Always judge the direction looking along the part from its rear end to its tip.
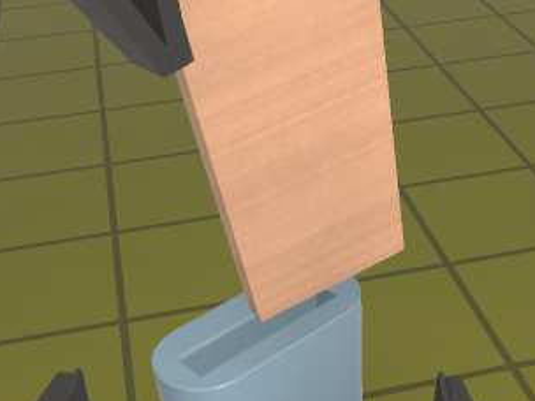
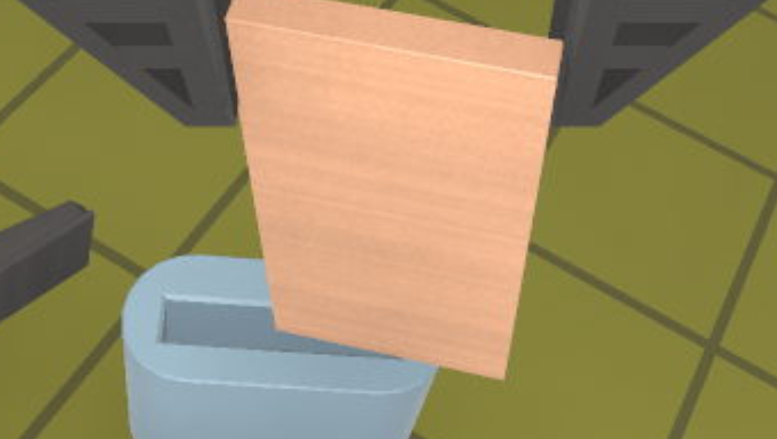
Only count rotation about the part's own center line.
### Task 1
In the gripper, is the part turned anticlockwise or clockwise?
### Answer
Clockwise
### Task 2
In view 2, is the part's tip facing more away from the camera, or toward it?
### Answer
Away
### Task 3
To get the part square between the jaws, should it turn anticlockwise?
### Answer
Yes
